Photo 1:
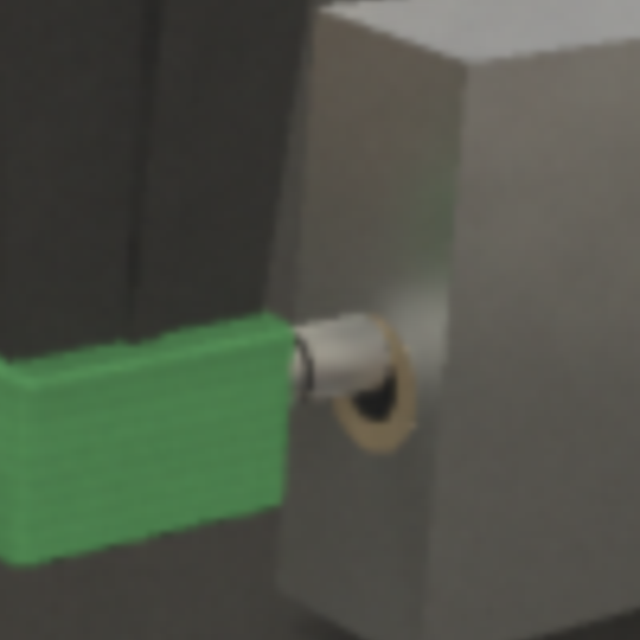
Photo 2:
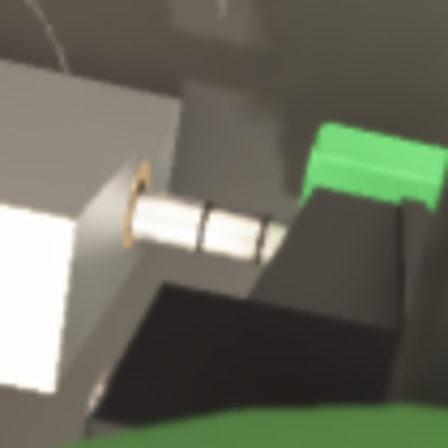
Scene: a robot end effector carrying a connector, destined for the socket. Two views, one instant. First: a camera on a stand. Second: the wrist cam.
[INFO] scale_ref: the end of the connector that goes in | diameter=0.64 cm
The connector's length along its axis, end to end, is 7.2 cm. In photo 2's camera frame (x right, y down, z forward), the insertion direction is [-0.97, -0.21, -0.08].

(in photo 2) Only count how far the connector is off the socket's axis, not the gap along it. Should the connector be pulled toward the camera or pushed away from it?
pushed

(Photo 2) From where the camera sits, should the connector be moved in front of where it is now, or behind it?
behind

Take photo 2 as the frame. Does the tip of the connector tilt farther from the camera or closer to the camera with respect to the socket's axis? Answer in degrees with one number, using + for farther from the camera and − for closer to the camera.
0
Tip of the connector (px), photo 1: (373, 350)
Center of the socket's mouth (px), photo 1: (371, 382)
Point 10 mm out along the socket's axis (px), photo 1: (278, 402)
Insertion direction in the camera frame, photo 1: [0.77, -0.08, 0.63]
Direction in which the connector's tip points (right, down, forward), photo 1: [0.77, -0.08, 0.63]
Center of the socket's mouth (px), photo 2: (136, 204)
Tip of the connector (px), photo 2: (132, 211)
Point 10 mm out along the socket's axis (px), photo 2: (211, 221)
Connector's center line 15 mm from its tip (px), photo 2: (247, 236)
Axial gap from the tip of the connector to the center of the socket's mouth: 0.1 mm
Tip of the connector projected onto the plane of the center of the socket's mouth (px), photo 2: (130, 211)
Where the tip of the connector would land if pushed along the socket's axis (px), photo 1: (375, 349)

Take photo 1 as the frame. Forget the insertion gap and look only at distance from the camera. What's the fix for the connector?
Move it away from the camera.
